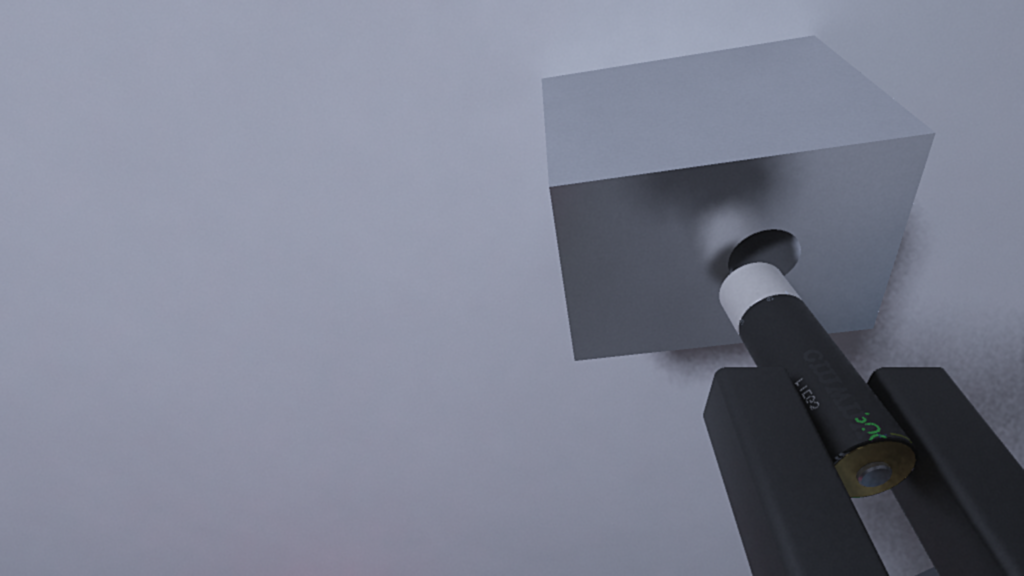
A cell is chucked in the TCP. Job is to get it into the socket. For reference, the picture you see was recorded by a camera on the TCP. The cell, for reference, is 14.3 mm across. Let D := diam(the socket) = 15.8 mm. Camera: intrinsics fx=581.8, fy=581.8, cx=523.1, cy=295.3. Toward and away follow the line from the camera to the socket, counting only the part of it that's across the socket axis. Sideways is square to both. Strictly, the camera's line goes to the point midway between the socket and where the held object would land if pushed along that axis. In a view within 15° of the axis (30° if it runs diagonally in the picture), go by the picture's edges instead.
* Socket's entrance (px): (764, 258)
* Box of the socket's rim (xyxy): [728, 229, 800, 285]
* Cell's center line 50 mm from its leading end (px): (871, 470)
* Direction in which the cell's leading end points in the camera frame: [-0.05, -0.57, 0.82]
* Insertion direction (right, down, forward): [0.00, -0.65, 0.76]
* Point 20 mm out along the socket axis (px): (796, 318)

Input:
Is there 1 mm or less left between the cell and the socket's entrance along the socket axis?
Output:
No
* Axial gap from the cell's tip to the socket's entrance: 4.4 mm
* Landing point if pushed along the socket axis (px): (744, 276)

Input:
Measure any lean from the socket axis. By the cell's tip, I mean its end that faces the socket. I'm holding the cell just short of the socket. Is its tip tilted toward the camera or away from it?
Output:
Away from the camera.

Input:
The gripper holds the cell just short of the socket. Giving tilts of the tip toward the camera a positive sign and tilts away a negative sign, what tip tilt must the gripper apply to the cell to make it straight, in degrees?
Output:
+3°

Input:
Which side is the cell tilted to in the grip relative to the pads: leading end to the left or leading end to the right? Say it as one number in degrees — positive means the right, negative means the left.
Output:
-3

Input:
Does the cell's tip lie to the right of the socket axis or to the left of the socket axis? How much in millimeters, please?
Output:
Left, 5.4 mm

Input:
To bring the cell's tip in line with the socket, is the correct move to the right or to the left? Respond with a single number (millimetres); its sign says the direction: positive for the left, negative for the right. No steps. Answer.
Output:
-5.4

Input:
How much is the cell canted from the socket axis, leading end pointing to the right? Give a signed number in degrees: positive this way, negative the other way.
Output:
-5

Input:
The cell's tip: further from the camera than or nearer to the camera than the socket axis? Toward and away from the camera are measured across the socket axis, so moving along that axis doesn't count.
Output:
Further
